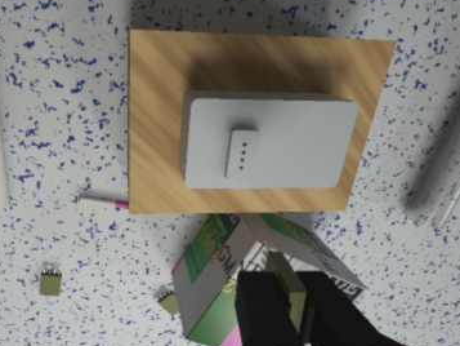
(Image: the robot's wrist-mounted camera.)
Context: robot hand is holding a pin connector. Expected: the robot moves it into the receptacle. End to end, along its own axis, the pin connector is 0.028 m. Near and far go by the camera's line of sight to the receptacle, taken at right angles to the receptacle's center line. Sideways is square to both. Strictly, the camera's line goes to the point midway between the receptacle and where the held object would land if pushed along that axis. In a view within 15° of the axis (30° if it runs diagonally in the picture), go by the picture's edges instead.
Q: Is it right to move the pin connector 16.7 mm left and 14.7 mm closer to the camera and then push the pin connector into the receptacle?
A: No. That move goes the wrong way. Swing the pin connector's back end 7° farther from the camera, pivoting on its leading end. Turn it 2° clockwise, as seen from its back end. Shift the pin connector 16.7 mm right and 14.7 mm closer to the camera. Then slide it straight in.
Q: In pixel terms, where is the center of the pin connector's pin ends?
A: [263, 255]
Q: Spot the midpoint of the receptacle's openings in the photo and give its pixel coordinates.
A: [243, 156]
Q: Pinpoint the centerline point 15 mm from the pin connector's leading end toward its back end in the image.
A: [277, 282]
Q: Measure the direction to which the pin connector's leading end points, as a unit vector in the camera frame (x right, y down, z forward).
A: [0.00, -0.34, 0.94]
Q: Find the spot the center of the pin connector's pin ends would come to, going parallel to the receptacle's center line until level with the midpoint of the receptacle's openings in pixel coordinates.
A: [229, 201]
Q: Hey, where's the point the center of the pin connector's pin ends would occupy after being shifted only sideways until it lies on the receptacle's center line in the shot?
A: [284, 199]
